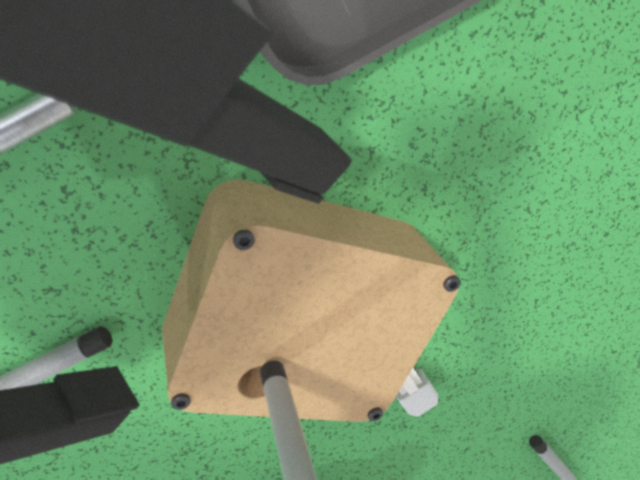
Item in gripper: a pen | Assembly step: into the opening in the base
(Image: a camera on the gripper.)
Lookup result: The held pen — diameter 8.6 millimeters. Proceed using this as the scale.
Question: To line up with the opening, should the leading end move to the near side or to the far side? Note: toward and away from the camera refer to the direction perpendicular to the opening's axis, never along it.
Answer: Far side

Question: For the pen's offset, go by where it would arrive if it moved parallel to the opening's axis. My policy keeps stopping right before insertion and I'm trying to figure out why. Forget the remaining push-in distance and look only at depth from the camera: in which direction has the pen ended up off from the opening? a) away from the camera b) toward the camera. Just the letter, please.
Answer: b

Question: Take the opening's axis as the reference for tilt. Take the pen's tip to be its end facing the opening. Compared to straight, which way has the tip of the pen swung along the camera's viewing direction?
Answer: Away from the camera

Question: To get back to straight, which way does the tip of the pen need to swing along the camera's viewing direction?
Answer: Toward the camera

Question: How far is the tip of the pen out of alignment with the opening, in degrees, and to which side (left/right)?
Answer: 2.1 degrees, right

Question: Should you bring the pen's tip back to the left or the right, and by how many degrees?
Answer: The left, 2.1°

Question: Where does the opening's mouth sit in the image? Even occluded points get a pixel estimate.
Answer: (260, 383)

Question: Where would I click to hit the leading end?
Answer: (271, 368)

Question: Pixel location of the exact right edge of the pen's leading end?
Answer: (280, 365)

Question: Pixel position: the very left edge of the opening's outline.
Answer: (239, 390)

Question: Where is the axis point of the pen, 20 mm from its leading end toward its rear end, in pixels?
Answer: (281, 407)

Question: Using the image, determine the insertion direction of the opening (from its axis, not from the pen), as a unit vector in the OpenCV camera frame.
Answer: [-0.30, -0.50, 0.81]

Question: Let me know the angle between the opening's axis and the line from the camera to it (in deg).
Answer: 46.9

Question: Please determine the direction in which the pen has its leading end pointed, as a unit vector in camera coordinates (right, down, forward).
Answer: [-0.24, -0.40, 0.89]

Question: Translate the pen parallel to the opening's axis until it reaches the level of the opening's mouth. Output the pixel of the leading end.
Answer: (269, 363)
